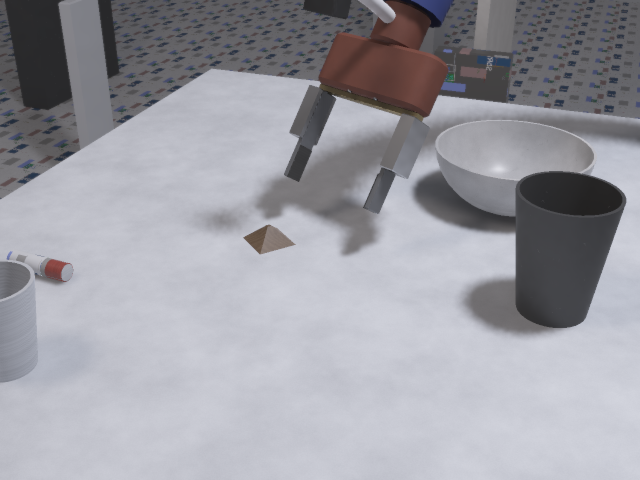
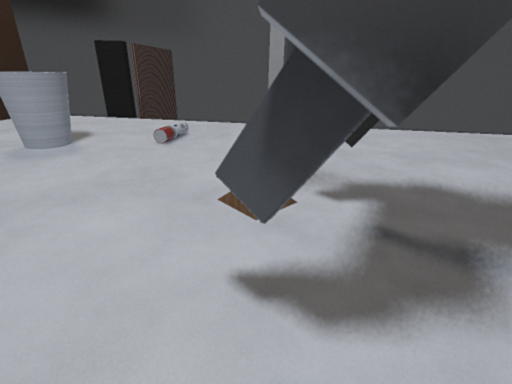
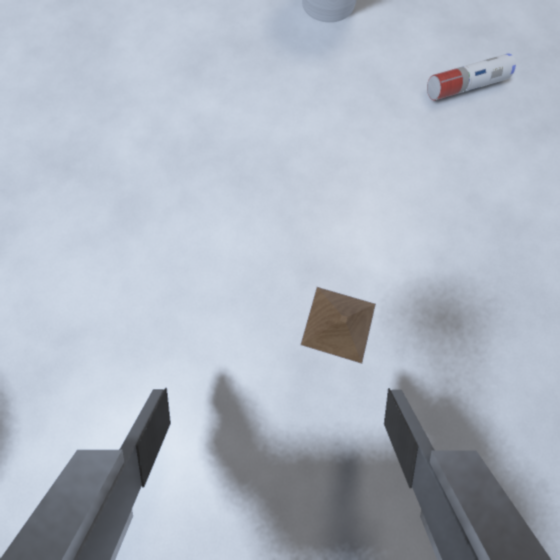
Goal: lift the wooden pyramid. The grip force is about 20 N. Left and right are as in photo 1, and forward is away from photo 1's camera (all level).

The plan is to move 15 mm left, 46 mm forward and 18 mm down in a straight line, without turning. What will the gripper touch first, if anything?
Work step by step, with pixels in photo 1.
Path of the gripper's tip: (329, 194) to (315, 191)
Height above the table: 50 mm to 32 mm
Nothing is in the way.
Answer: Nothing
